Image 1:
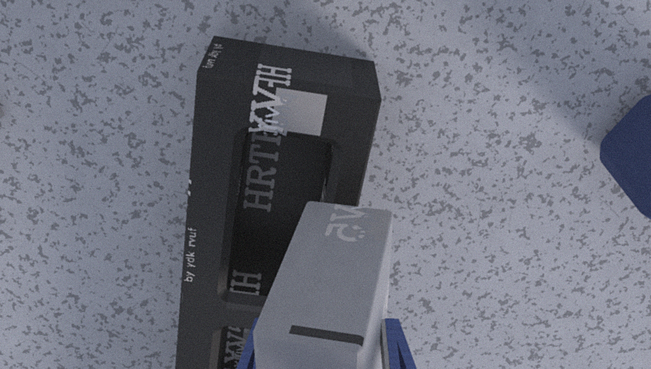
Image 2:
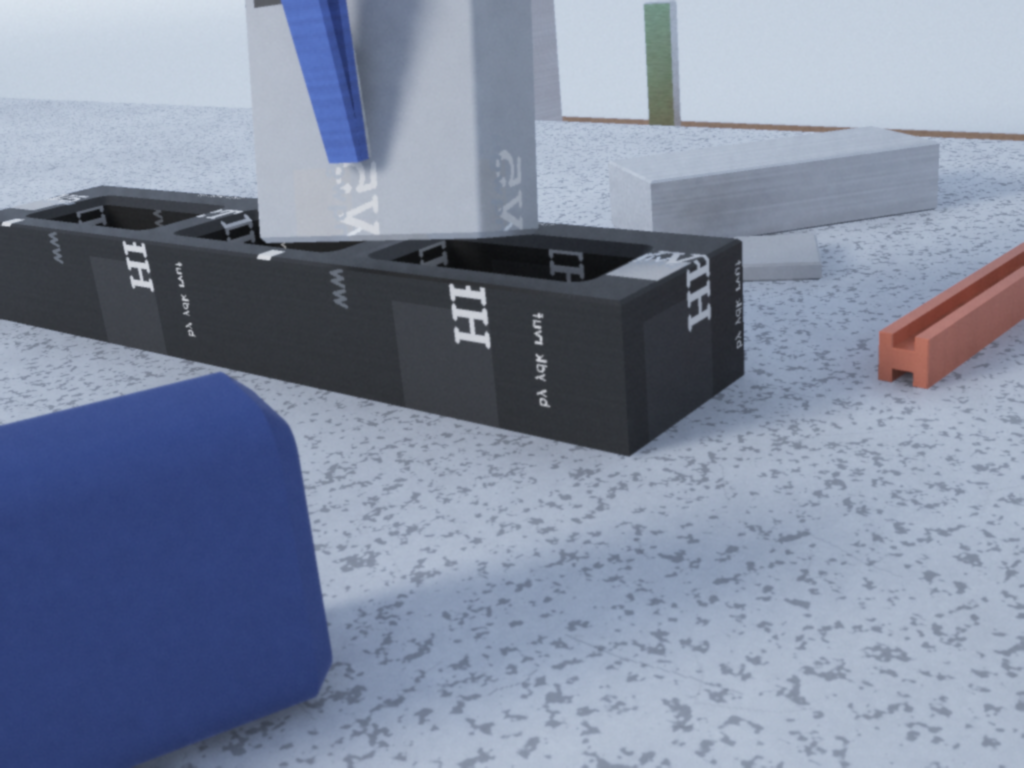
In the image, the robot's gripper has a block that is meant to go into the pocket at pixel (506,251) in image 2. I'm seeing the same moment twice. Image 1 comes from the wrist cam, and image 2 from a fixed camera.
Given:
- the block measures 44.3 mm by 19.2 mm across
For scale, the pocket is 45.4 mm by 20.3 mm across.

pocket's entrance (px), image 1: (276, 226)
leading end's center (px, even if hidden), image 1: (348, 280)
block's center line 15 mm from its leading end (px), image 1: (336, 325)
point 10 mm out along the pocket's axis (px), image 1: (273, 251)
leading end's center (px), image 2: (397, 238)
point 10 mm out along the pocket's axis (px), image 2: (501, 196)
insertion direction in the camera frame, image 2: [0.09, 0.93, 0.35]
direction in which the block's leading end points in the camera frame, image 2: [0.03, 0.99, 0.15]
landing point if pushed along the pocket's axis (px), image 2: (402, 275)
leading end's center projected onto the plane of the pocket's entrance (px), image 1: (347, 264)
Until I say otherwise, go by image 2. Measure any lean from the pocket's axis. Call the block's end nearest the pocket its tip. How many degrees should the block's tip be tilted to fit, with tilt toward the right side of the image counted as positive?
3.8°
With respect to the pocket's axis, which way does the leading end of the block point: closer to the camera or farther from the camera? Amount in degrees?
12.0 degrees closer
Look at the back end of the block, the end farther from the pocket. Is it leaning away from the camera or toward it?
Away
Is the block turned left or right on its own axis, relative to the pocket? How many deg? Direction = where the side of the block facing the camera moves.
9.4 degrees right
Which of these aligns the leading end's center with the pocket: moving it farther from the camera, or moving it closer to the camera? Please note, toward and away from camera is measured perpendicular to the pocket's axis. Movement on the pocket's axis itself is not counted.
farther
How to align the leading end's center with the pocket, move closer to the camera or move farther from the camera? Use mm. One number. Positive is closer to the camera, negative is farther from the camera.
-8.5
